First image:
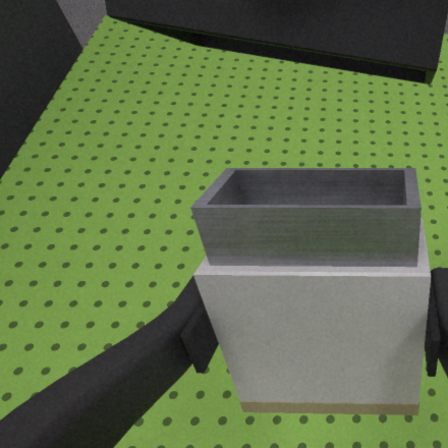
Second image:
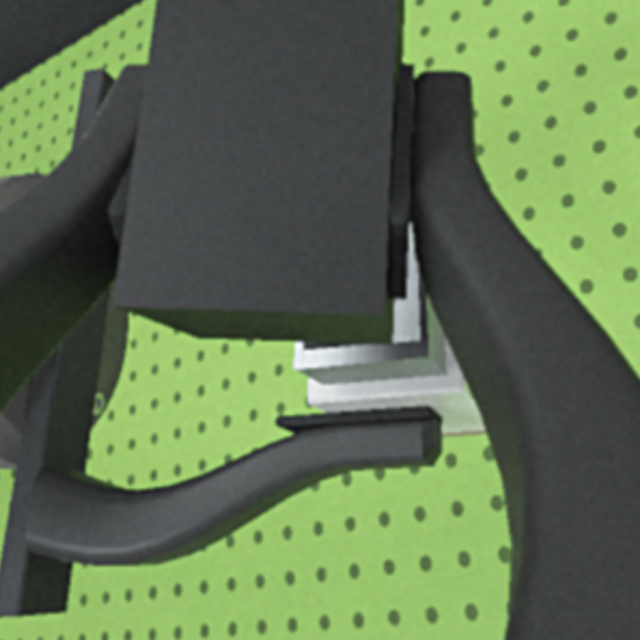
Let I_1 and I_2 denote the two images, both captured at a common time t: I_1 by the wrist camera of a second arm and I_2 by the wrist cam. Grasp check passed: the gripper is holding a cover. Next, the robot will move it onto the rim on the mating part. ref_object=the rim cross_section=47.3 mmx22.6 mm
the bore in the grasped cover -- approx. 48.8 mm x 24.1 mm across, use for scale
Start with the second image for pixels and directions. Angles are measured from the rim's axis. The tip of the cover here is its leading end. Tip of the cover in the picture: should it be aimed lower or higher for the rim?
lower
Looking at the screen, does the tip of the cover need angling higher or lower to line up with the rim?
Lower
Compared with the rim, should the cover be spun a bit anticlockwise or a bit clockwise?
anticlockwise
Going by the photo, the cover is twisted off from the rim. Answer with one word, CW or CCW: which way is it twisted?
CW
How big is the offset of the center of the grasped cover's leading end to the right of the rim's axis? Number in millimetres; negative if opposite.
-0.5
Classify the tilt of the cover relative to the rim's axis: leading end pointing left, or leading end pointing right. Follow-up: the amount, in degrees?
13° left
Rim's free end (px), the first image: [313, 185]
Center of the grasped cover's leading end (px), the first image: [295, 56]
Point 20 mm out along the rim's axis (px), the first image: [301, 85]
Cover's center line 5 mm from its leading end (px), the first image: [296, 23]
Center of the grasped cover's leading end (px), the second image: [308, 163]
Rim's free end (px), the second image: [359, 225]
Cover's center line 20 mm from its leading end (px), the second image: [288, 115]
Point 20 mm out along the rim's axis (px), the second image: [322, 179]
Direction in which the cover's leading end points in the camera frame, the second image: [0.02, 0.31, 0.95]
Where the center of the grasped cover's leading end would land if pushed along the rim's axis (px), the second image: [356, 223]
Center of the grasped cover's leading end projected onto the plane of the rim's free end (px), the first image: [311, 186]
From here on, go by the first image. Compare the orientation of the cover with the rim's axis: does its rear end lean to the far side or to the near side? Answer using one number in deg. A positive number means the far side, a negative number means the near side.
11
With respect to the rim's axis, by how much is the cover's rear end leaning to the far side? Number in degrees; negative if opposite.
11
